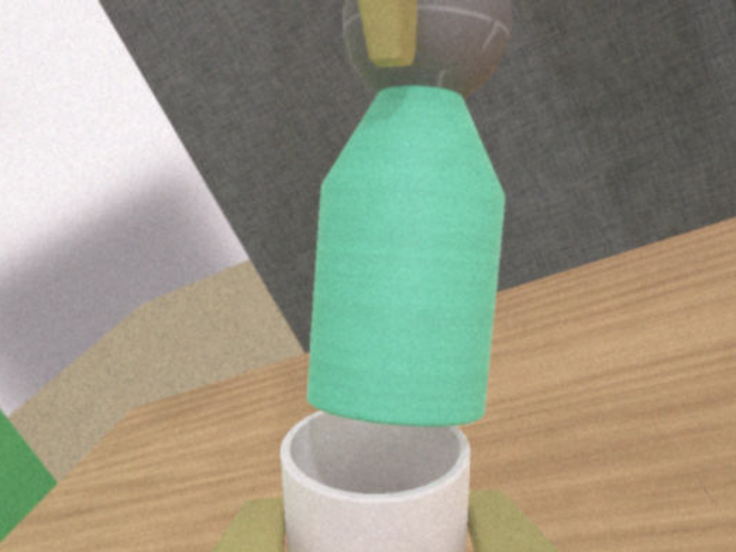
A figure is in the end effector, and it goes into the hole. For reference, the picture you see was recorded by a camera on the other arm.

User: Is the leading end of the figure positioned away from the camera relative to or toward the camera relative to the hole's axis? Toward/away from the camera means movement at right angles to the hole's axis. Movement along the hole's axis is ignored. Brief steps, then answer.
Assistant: Leading end at (394,407), hole at (374,444)
Gap along the axis ≈ 8.5 mm
Pushed straight in, it lands at (394,455)
Its miss has a component of 10.9 px toward the camera
Scale that way ≈ 3.32 px/mm
Offset = 10.9 / 3.32 = 3.3 mm
=> Toward

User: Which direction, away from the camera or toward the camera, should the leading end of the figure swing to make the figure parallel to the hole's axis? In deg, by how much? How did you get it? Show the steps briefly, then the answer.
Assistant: If it were straight, the figure would be seen about 62° from end-on
It's seen about 79° from end-on
Its rear end leans 79 - 62 = 17° away from the camera, so its leading end points toward the camera
=> Away, 17 degrees

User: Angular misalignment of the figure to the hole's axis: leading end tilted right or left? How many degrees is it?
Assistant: Left, 5 degrees

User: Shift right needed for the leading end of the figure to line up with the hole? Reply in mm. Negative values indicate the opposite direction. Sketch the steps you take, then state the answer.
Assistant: Leading end at (394,407), hole at (374,444)
Gap along the axis ≈ 8.5 mm
Pushed straight in, it lands at (394,455)
Its miss has a component of 20.1 px right
Scale that way ≈ 6.27 px/mm
Offset = 20.1 / 6.27 = 3.2 mm
=> -3.2

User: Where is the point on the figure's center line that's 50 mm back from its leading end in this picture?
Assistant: (422,71)

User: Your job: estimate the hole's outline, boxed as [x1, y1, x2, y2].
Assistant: [290, 404, 460, 494]

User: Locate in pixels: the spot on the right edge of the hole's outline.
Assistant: (460,444)

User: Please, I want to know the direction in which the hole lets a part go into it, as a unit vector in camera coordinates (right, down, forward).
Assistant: [0.03, 0.92, 0.39]

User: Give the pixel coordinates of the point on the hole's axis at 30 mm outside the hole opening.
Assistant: (372,266)

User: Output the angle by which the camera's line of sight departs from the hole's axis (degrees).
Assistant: 59 degrees

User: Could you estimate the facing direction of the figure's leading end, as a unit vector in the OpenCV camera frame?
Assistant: [-0.07, 0.99, 0.10]

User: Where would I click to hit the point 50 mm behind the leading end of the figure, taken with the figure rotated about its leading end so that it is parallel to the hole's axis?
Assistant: (395,57)
